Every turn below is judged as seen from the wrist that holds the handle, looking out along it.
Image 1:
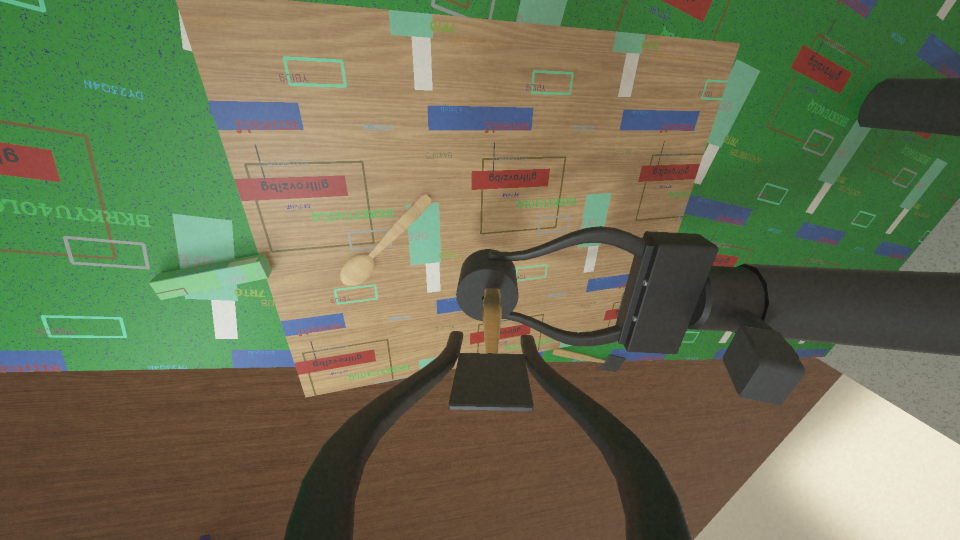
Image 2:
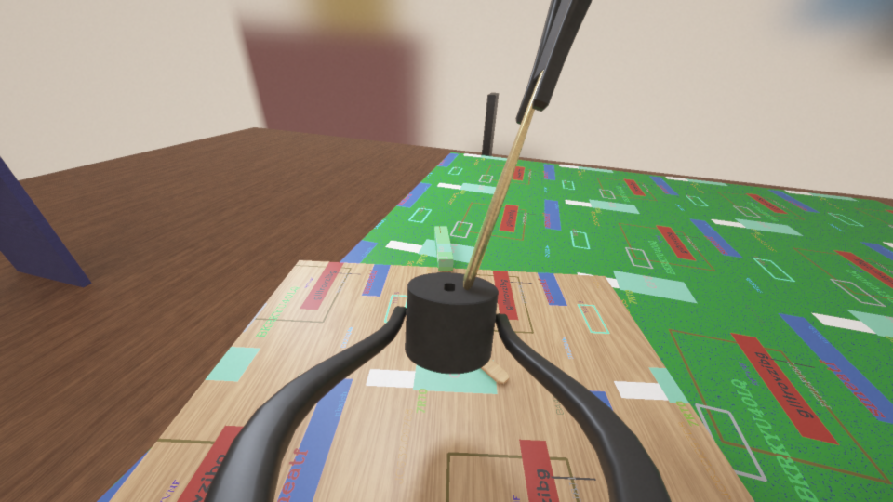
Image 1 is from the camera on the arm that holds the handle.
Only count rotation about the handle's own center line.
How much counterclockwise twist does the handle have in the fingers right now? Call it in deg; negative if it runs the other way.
2
